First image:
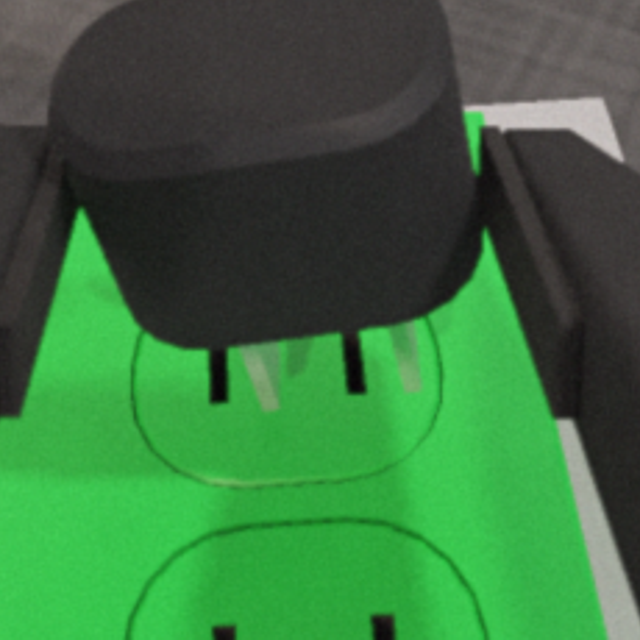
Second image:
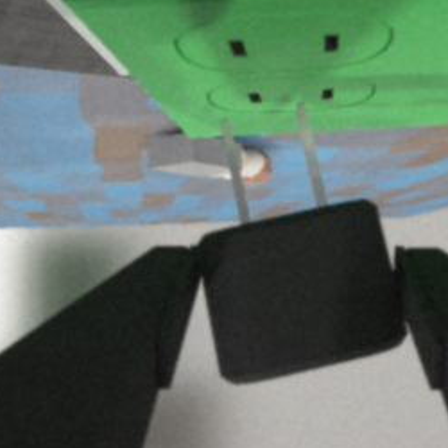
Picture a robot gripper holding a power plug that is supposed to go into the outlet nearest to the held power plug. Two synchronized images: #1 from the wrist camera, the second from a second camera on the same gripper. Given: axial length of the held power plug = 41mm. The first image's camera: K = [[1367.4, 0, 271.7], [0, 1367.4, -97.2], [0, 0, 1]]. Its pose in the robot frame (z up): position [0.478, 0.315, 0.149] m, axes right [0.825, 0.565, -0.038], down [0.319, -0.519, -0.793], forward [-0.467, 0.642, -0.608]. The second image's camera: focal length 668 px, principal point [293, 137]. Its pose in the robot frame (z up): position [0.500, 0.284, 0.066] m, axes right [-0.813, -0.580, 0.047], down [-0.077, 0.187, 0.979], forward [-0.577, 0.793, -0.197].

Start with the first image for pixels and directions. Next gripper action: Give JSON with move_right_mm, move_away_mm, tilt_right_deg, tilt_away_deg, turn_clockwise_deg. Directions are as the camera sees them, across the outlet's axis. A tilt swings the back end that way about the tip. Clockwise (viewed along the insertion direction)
{"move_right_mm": -5.1, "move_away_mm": 3.2, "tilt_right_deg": 10, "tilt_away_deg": 0, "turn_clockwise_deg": -3}

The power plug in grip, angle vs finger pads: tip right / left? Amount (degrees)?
13 deg right
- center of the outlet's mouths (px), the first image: [286, 367]
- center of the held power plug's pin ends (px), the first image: [341, 372]
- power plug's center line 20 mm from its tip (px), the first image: [297, 231]
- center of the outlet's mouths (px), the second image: [291, 96]
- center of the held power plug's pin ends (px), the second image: [262, 114]
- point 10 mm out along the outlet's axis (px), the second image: [293, 152]
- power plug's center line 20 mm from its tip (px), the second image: [288, 231]
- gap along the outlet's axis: 4 mm
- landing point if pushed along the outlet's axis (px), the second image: [261, 92]
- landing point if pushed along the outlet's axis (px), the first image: [341, 396]
